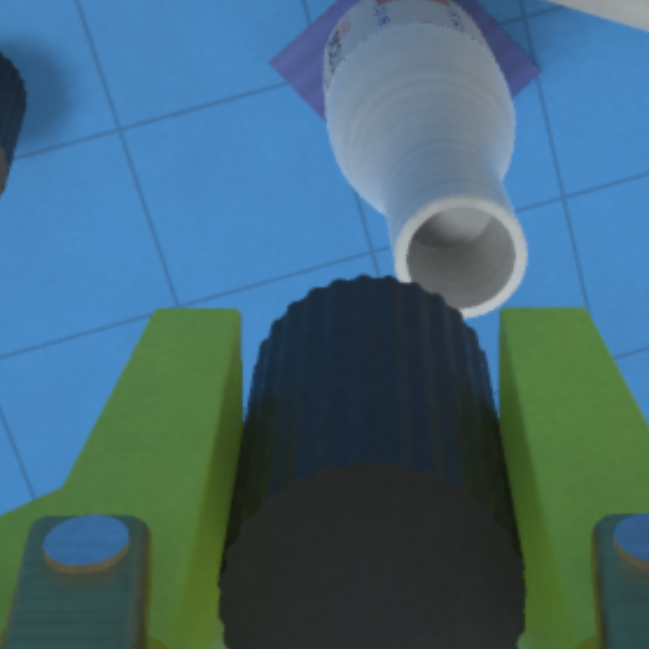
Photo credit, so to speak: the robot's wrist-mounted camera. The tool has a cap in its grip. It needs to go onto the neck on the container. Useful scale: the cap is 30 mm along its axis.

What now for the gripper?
Swing the cap's tail end 2.9° right, pivoting on its leading end. Move the cap 12 mm right and 12 mm away from the camera. Then guide it straight on.
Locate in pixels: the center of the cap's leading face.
(371,386)
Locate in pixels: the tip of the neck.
(461,258)
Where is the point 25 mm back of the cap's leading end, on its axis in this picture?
(372,560)
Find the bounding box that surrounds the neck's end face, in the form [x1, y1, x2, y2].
[394, 195, 527, 319]
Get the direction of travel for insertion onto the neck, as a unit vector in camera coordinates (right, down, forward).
[-0.05, -0.21, 0.98]
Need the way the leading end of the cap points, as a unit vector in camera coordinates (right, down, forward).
[0.00, -0.19, 0.98]
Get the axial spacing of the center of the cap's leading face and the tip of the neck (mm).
48 mm
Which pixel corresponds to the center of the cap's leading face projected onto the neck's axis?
(526,481)
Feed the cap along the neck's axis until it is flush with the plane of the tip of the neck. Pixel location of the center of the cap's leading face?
(348,185)
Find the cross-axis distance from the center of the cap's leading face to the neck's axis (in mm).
17 mm
